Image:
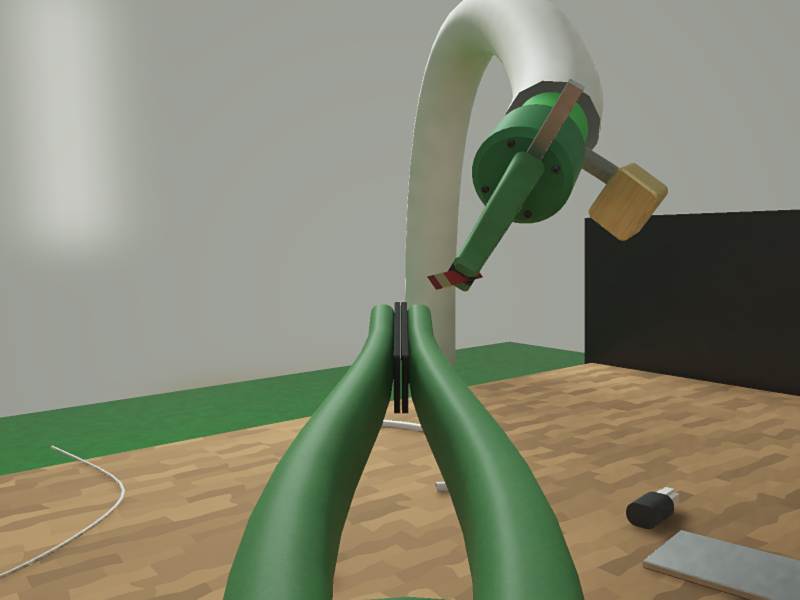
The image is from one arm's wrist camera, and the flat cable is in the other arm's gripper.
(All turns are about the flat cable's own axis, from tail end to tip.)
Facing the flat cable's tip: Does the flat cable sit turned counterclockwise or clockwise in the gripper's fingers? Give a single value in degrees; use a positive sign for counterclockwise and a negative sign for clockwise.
-8
